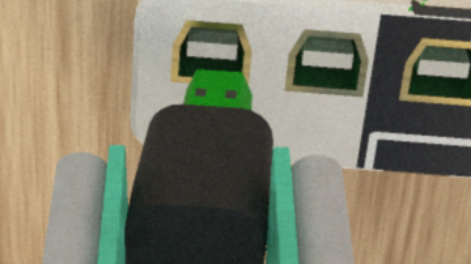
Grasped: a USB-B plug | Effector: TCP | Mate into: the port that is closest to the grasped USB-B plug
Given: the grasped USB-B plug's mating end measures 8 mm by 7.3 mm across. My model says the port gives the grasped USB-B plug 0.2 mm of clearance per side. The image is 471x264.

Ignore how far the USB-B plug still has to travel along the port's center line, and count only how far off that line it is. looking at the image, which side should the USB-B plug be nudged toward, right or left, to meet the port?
left

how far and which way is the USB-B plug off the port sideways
1.2 mm right

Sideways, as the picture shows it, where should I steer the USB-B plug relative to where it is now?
Further left

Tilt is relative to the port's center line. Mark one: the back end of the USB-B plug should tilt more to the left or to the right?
right

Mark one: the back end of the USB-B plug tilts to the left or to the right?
left

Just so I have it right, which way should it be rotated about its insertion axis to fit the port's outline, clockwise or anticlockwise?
Clockwise

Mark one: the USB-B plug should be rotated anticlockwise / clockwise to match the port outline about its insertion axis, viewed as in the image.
clockwise

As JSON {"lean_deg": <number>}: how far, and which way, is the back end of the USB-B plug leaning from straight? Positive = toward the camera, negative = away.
{"lean_deg": 4.5}
